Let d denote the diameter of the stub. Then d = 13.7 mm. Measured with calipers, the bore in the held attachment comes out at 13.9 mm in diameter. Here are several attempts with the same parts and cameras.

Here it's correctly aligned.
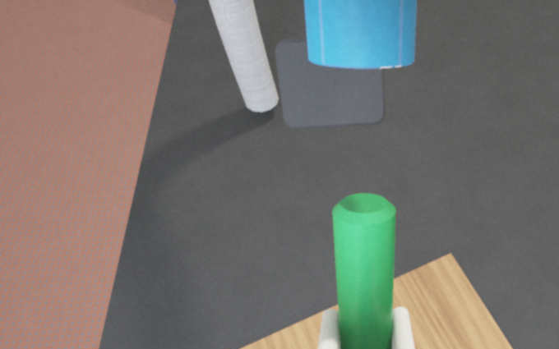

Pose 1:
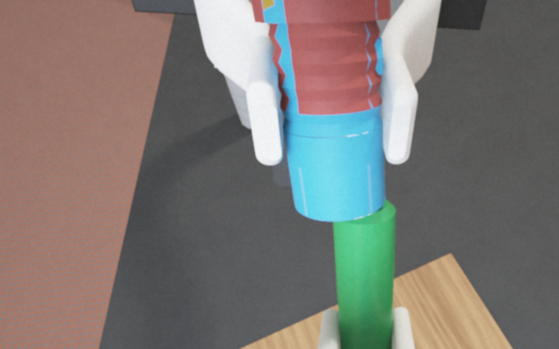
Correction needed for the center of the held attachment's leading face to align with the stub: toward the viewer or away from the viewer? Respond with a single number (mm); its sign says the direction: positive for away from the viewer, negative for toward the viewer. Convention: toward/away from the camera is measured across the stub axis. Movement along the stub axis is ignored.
0.6
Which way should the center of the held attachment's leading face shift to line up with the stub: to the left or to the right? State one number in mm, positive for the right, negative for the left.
5.0
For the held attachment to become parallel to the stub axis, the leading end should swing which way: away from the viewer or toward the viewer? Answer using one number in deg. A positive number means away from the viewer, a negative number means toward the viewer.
0
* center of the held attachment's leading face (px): x=340, y=201
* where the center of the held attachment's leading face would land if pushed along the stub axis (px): x=340, y=204
